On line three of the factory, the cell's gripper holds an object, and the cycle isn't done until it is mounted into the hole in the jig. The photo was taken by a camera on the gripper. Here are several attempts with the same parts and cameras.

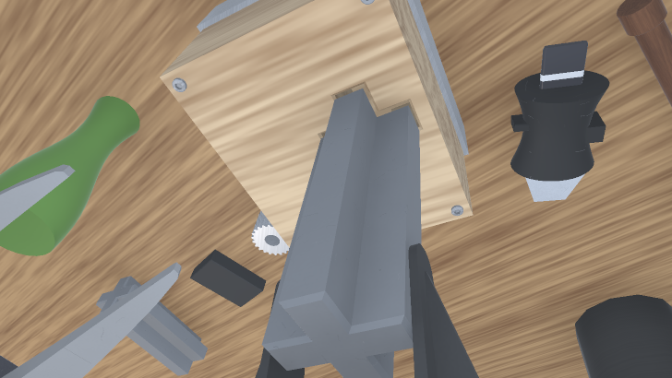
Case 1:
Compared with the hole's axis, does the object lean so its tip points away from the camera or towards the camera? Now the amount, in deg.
away, 1°

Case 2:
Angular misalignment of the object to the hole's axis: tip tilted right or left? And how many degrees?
0°

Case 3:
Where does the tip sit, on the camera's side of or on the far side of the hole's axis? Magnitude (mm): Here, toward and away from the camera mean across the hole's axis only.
0 mm

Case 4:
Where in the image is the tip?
(369, 133)

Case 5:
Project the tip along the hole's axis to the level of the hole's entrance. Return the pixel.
(369, 131)

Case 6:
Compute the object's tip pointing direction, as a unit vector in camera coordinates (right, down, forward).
[0.10, -0.66, 0.74]

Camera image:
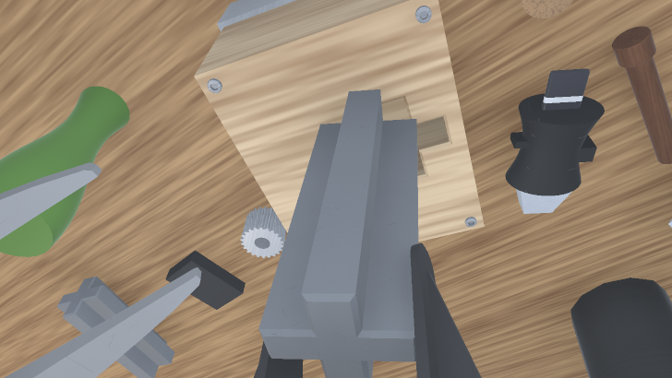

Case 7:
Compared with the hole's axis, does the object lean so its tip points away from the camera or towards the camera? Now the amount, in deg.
away, 1°

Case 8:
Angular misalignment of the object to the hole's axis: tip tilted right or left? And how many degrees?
right, 5°

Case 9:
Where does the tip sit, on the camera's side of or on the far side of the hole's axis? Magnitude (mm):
camera's side, 7 mm

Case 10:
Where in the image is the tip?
(369, 133)

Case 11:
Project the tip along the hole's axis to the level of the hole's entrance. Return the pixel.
(369, 130)

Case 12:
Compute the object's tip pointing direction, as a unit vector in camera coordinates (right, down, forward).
[0.10, -0.66, 0.74]

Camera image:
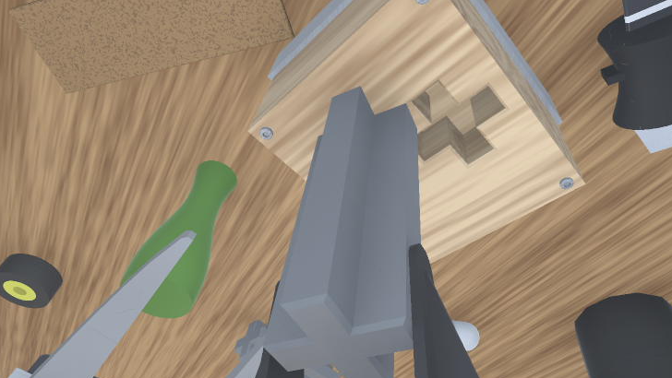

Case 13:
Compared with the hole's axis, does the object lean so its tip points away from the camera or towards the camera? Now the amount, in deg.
0°

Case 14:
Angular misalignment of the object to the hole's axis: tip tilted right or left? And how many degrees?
0°

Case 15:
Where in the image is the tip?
(367, 130)

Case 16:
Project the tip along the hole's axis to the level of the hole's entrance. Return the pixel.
(367, 128)

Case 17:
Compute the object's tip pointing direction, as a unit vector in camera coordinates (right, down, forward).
[0.09, -0.67, 0.74]

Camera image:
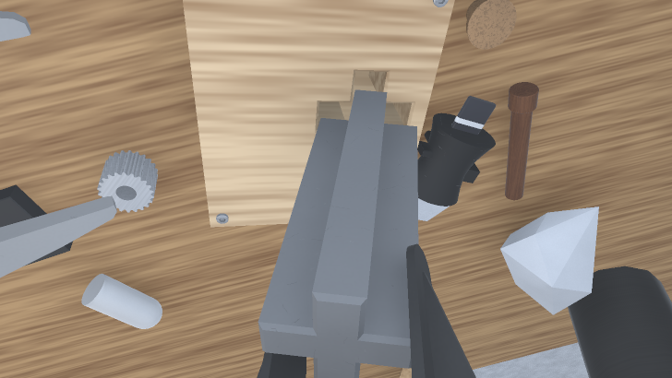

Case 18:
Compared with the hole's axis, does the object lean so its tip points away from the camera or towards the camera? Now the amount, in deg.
away, 8°

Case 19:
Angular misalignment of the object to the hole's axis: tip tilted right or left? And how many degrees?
right, 15°

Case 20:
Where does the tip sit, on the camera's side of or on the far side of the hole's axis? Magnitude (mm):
far side, 3 mm

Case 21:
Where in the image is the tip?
(368, 133)

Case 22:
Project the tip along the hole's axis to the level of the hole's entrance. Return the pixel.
(364, 124)

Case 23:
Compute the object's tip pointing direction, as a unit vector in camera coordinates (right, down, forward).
[0.10, -0.66, 0.74]

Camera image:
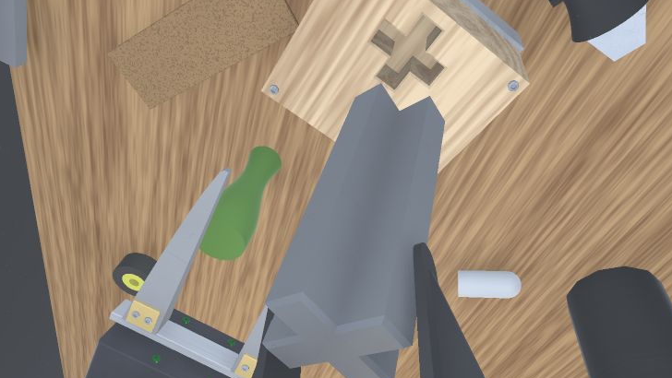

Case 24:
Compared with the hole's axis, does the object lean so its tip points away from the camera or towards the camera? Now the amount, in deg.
towards, 5°

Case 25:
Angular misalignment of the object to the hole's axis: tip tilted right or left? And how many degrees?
right, 3°

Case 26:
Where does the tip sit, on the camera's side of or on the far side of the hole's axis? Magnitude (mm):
far side, 4 mm

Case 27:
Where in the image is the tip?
(394, 127)

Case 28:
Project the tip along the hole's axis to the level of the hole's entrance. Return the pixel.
(407, 63)

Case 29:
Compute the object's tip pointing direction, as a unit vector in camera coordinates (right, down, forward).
[0.22, -0.68, 0.70]

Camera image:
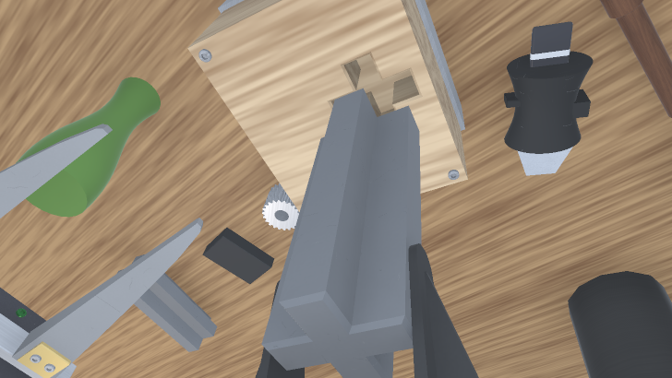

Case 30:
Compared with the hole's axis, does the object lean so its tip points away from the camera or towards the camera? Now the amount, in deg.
0°

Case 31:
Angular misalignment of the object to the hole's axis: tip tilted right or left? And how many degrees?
0°

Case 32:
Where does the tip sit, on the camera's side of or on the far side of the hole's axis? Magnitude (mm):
0 mm

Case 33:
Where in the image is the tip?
(369, 133)

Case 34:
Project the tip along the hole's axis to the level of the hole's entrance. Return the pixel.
(374, 99)

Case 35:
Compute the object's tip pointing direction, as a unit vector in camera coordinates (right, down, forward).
[0.10, -0.66, 0.74]

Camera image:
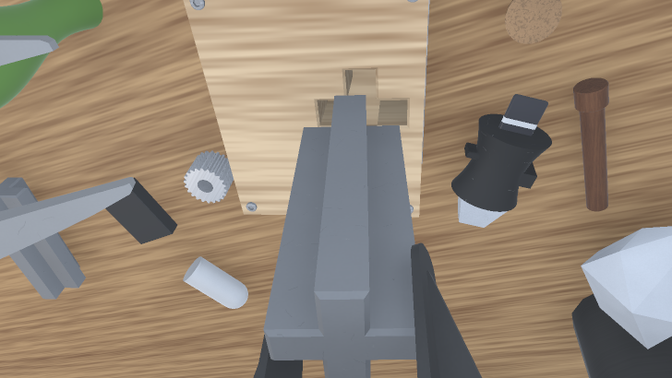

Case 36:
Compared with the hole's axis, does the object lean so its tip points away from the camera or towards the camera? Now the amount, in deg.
away, 2°

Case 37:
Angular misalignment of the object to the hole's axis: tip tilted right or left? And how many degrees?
left, 5°

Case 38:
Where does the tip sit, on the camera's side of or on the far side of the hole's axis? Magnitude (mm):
far side, 2 mm

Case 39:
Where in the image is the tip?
(351, 138)

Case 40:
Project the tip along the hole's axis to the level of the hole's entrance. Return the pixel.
(355, 118)

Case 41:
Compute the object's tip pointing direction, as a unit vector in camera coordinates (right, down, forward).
[0.02, -0.64, 0.77]

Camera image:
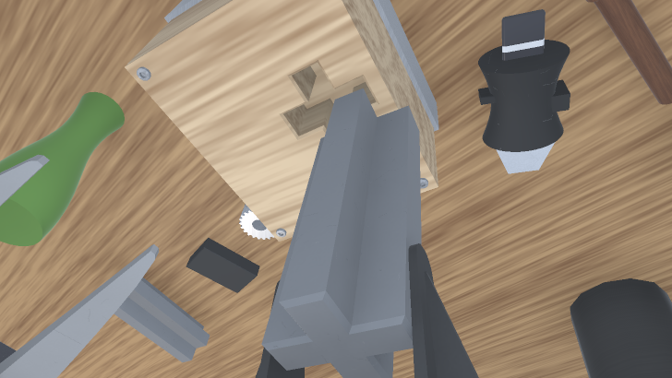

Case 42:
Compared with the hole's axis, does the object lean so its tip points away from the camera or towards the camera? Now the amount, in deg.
away, 2°

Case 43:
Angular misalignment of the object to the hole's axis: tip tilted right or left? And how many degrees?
right, 1°

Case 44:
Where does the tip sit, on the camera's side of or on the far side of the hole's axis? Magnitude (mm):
0 mm

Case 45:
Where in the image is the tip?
(369, 133)

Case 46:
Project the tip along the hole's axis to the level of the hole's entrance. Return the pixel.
(371, 117)

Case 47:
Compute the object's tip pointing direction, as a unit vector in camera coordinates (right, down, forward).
[0.10, -0.66, 0.74]
